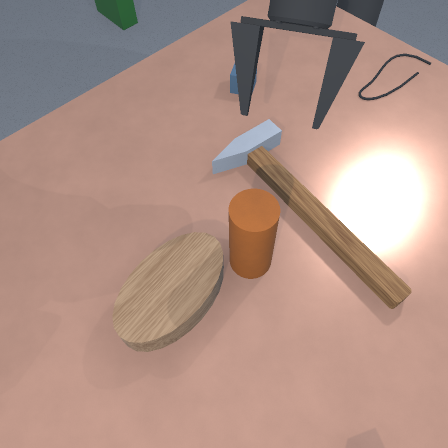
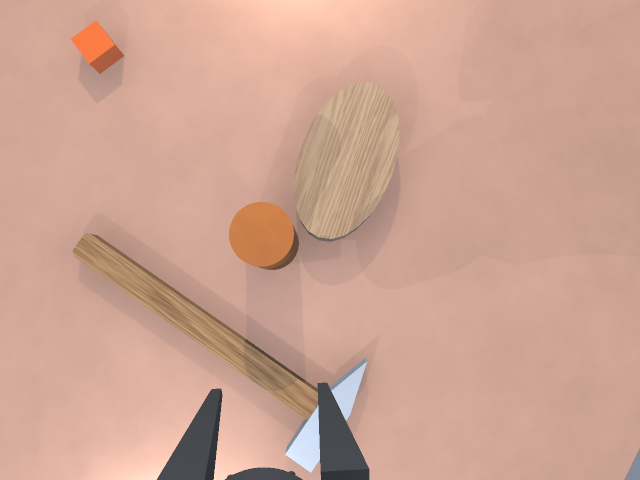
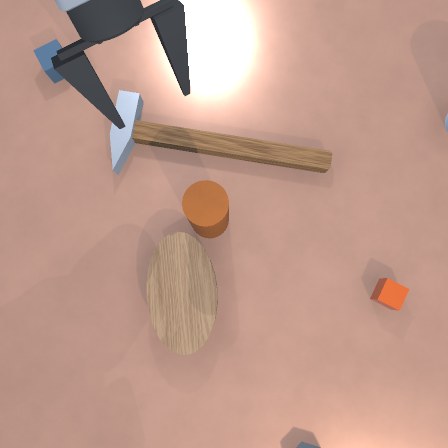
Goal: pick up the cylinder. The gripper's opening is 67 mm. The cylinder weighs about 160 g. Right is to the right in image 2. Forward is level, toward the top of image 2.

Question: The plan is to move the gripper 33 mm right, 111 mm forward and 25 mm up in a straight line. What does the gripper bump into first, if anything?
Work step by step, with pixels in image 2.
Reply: Path of the gripper's tip: [269, 388] to [316, 227]
Height above the table: 105 mm to 130 mm
Nothing is in the way.
Answer: Nothing
